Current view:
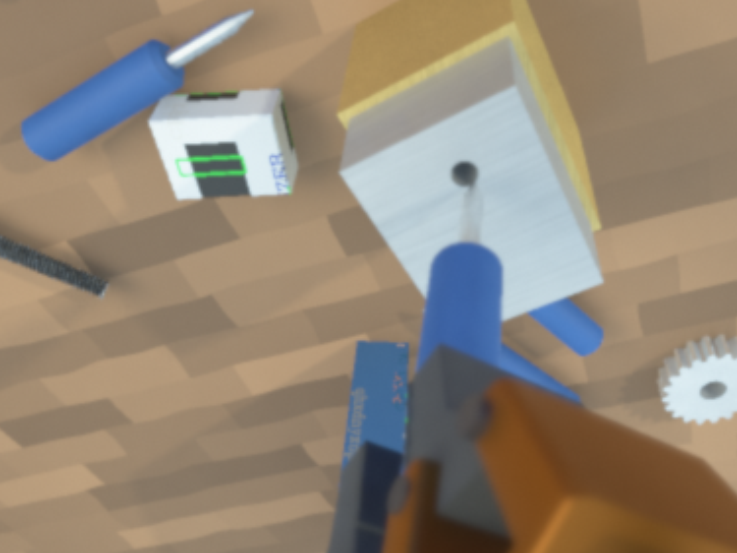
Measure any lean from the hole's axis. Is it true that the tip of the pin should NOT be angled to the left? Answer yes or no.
no
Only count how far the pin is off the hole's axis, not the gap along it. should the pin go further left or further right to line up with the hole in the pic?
further left
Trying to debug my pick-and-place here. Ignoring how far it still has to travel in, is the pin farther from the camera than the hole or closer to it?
Farther
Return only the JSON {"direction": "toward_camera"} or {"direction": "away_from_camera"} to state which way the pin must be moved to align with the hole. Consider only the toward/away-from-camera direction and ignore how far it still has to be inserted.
{"direction": "toward_camera"}
